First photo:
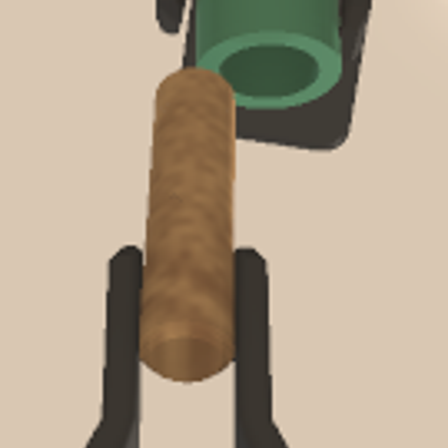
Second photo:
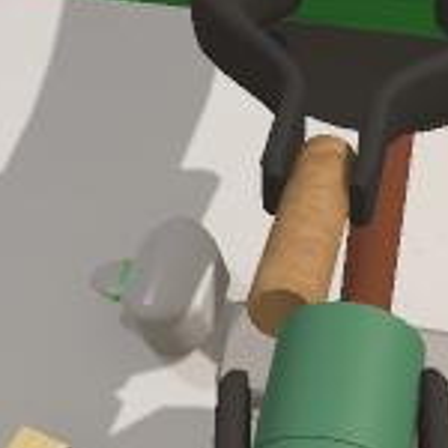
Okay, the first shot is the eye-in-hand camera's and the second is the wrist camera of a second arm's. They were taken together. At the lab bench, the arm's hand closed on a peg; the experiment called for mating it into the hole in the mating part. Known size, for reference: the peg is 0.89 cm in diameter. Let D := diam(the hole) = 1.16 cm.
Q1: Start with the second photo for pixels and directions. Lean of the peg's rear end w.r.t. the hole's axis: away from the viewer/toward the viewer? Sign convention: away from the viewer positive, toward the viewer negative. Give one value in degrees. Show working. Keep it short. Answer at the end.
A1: Tip at [283, 314]
30 mm back along its center line: [320, 187]
If it were straight, that would be at [326, 119]
The difference has a component of 56.2 px away from the viewer
At about 5.37 px/mm, that's 56.2 / 5.37 = 10.5 mm
Its rear end leans asin(10.5 / 30) = 20° that way, so its tip points toward the viewer
Final answer: 20
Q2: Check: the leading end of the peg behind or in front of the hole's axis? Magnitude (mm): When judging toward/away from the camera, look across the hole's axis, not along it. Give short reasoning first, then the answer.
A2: Tip at [283, 314], hole at [352, 345]
Gap along the axis ≈ 3.3 mm
Pushed straight in, it lands at [277, 338]
Its miss has a component of 8.5 px away from the viewer
Scale that way ≈ 4.85 px/mm
Offset = 8.5 / 4.85 = 1.8 mm
Final answer: behind, 1.8 mm
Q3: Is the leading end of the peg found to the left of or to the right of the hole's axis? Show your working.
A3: Tip at [283, 314], hole at [352, 345]
Gap along the axis ≈ 3.3 mm
Pushed straight in, it lands at [277, 338]
Its miss has a component of 74.3 px to the left
Scale that way ≈ 9.04 px/mm
Offset = 74.3 / 9.04 = 8.2 mm
Final answer: left
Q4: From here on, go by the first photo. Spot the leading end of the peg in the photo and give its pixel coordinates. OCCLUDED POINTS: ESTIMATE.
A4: [195, 94]
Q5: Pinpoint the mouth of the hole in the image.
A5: [268, 72]
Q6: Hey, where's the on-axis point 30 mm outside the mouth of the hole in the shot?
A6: [273, 321]
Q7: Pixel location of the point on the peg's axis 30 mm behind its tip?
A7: [188, 297]
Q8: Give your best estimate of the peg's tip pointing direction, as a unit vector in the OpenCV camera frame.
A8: [0.01, -0.77, 0.63]
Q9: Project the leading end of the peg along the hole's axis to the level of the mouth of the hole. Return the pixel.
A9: [195, 68]
